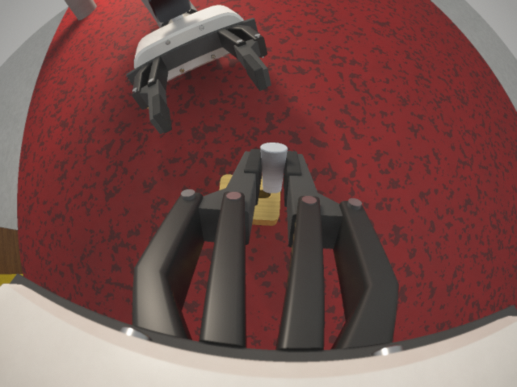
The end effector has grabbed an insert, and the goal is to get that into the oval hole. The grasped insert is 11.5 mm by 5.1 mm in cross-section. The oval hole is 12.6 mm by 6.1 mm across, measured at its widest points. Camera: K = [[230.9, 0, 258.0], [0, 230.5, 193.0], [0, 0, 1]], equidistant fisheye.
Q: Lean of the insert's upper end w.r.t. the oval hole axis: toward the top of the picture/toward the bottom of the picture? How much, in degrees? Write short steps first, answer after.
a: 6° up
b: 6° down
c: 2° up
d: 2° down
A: Tip at (271, 189)
50 mm back along its center line: (273, 149)
If it were straight, that would be at (273, 161)
The difference has a component of 12.2 px toward the top of the picture
At about 2.16 px/mm, that's 12.2 / 2.16 = 5.6 mm
Its upper end leans asin(5.6 / 50) = 6° that way, so its tip points toward the bottom of the picture
So: a
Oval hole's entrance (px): (261, 194)
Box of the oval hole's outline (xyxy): [253, 189, 270, 198]
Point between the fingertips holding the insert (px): (273, 165)
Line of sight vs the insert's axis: 20°
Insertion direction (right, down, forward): [0.04, 0.22, 0.97]
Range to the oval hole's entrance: 16.0 cm
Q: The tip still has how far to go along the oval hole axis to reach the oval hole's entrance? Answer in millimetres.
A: Can't tell exactly when looking along the axis: probably 5 to 22 mm. A look from the side would help.
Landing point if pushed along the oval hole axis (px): (271, 194)
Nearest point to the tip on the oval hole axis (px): (261, 189)
